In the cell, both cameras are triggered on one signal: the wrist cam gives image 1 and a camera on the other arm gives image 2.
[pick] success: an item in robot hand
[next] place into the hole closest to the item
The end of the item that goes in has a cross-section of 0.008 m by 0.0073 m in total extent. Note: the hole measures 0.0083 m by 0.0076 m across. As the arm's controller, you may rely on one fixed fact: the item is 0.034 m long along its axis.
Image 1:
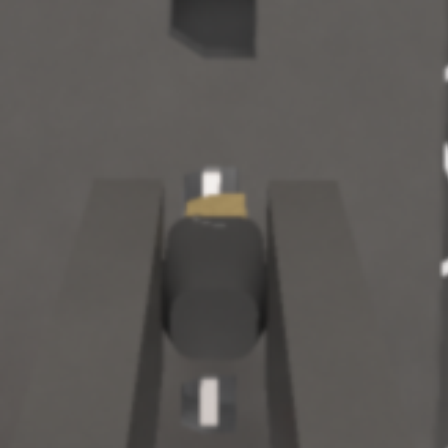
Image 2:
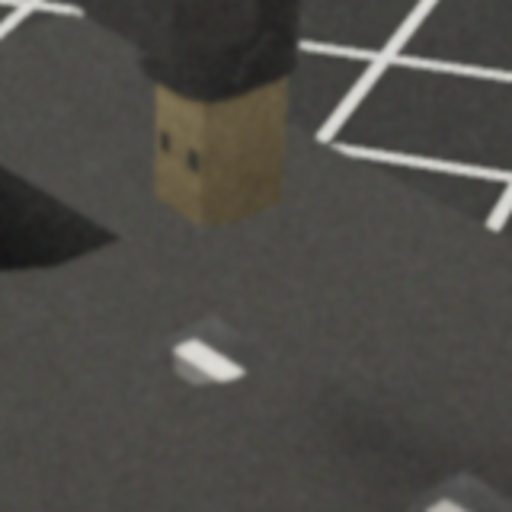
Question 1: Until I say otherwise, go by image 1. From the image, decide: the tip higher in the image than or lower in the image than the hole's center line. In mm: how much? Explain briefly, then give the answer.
Tip at [215, 223], hole at [211, 196]
Gap along the axis ≈ 14.2 mm
Pushed straight in, it lands at [215, 199]
Its miss has a component of 2.9 px toward the bottom of the picture
Scale that way ≈ 7.11 px/mm
Offset = 2.9 / 7.11 = 0.4 mm
Answer: lower, 0.4 mm
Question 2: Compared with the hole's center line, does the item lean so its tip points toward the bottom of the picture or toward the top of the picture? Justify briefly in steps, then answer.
Tip at [215, 223]
30 mm back along its center line: [214, 308]
If it were straight, that would be at [213, 287]
The difference has a component of 21.4 px toward the bottom of the picture
At about 9.09 px/mm, that's 21.4 / 9.09 = 2.4 mm
Its rear end leans asin(2.4 / 30) = 5° that way, so its tip points toward the top of the picture
Answer: up
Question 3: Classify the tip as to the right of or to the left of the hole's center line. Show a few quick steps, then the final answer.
Tip at [215, 223], hole at [211, 196]
Gap along the axis ≈ 14.2 mm
Pushed straight in, it lands at [215, 199]
Its miss has a component of 4.8 px right
Scale that way ≈ 7.27 px/mm
Offset = 4.8 / 7.27 = 0.7 mm
Answer: right
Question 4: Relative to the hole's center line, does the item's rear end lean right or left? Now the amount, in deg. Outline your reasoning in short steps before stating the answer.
Tip at [215, 223]
30 mm back along its center line: [214, 308]
If it were straight, that would be at [213, 287]
The difference has a component of 0.6 px right
At about 9.35 px/mm, that's 0.6 / 9.35 = 0.1 mm
Its rear end leans asin(0.1 / 30) = 0° that way
Answer: 0°
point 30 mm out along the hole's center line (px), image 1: [208, 251]
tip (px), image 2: [213, 198]
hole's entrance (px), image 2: [208, 352]
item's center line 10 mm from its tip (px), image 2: [216, 88]
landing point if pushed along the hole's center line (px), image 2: [218, 351]
